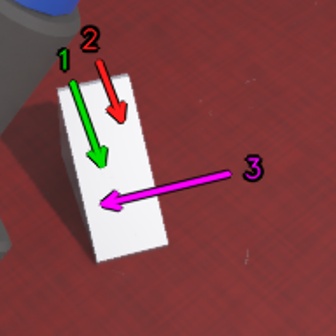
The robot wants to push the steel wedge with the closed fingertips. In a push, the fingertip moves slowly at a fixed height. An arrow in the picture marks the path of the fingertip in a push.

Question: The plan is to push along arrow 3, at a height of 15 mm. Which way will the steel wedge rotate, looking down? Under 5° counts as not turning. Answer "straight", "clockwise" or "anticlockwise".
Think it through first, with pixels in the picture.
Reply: The push goes from (228, 173) to (103, 204).
In the picture, it goes mostly left.
The center of mass is at (106, 162).
The push's line passes below the center of mass.
Pushing left, below the center of mass, turns it clockwise.
Answer: clockwise
